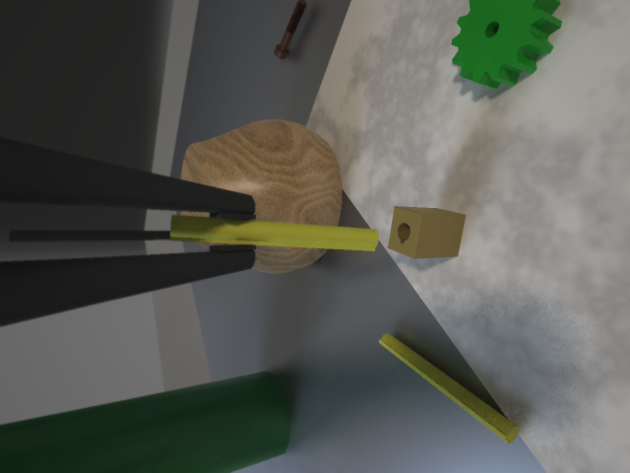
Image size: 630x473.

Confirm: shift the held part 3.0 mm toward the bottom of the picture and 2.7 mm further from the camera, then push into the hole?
Not yet. That move goes the wrong way. Swing the held part's back end 4° toward the bottom of the picture and 12° nearer to the camera, pivoting on its tip. Roll it 13° clockwise, as seen from its back end. Move the held part 3.0 mm toward the top of the picture and 2.7 mm further from the camera. Then guide it straight in.
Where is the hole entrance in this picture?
(403, 231)
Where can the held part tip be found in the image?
(374, 238)
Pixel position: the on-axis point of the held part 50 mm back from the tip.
(260, 231)
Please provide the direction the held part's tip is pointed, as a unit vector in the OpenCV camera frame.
[0.94, 0.06, 0.33]
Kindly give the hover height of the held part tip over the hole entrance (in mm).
19.9 mm
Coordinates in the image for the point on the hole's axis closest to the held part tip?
(370, 231)
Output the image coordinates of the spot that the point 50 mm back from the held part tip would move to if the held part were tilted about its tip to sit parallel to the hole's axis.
(268, 239)
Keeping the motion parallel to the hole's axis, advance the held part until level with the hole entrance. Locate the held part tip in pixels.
(407, 238)
